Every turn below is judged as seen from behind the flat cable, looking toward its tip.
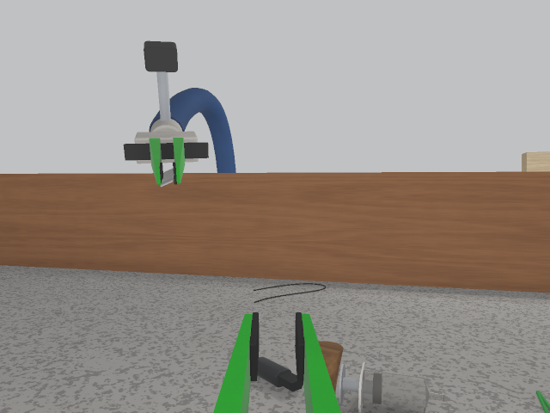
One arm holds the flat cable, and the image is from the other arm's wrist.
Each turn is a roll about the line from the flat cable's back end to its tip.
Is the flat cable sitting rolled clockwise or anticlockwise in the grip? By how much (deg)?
clockwise, 23°
